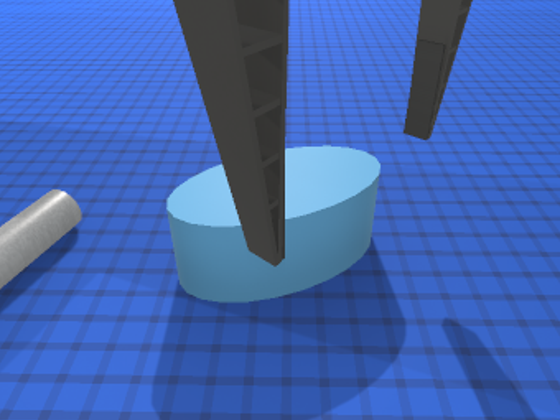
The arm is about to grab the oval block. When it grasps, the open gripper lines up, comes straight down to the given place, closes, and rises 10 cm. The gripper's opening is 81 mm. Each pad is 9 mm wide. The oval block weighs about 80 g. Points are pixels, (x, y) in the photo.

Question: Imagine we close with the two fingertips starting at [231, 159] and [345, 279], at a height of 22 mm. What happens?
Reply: It's held firmly, and lifts cleanly.
